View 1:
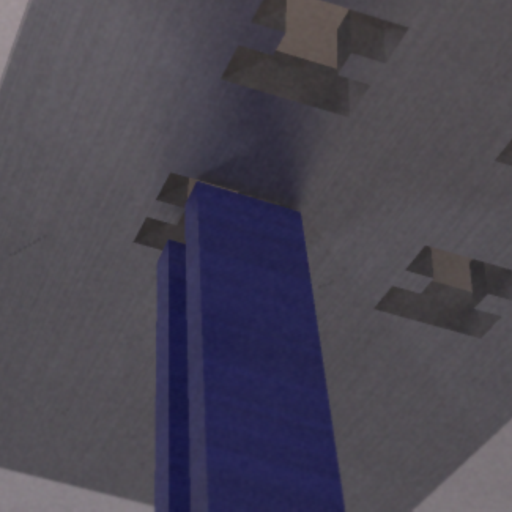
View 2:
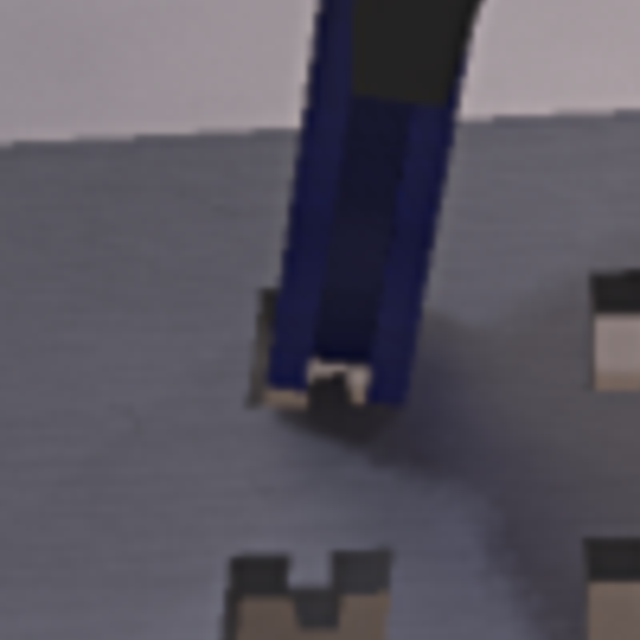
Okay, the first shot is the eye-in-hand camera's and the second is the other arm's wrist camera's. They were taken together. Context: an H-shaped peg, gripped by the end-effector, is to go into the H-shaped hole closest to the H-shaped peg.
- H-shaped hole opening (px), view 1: x=209, y=224
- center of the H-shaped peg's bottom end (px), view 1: x=227, y=234
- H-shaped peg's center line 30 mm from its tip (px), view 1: x=244, y=487
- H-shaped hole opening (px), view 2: x=331, y=343
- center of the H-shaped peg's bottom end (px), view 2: x=341, y=346
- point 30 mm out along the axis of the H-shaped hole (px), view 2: x=272, y=89
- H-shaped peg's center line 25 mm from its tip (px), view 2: x=374, y=142
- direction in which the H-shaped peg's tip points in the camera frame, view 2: [-0.18, 0.67, 0.72]
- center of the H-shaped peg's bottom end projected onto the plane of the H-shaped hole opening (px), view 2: x=344, y=358
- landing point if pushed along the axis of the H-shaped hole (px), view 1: x=228, y=222

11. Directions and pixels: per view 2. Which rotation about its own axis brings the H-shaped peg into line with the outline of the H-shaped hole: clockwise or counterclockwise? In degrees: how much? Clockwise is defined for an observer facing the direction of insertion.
counterclockwise, 2°

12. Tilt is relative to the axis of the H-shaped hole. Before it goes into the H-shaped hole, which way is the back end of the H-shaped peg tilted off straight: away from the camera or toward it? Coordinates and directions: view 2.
The back end is tilted 5° toward the camera.

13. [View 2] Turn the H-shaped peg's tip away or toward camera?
toward

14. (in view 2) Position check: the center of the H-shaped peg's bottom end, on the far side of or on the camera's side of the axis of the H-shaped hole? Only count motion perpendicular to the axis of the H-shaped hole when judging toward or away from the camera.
camera's side

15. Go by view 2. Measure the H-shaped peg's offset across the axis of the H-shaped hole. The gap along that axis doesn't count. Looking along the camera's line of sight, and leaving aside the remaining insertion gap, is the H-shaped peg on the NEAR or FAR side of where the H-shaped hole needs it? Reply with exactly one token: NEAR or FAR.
NEAR

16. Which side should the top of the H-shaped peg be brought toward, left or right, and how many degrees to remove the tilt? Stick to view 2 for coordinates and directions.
Left, 14°

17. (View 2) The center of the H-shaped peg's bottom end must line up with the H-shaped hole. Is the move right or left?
left

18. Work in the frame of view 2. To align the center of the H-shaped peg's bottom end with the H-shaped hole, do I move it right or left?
left

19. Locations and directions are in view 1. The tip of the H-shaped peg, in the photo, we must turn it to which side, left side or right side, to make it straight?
right

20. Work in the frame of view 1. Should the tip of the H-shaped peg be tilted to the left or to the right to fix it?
The tip should be tilted to the right.
